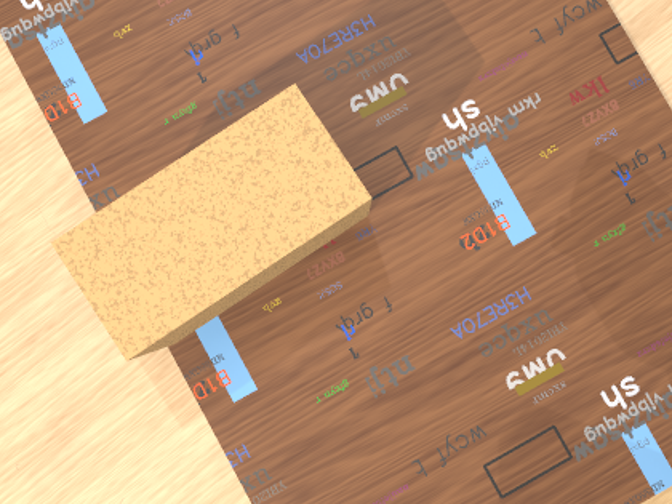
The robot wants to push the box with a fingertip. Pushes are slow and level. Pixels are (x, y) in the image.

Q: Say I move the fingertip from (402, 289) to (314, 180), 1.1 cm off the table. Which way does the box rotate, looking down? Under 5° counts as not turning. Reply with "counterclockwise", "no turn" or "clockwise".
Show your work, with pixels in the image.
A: In the image, it goes mostly up.
The center of mass is at (228, 227). Projected to the push's height, it's at (237, 231).
The push's line passes right of the center of mass.
Pushing up, right of the center of mass, turns it counterclockwise.
Answer: counterclockwise
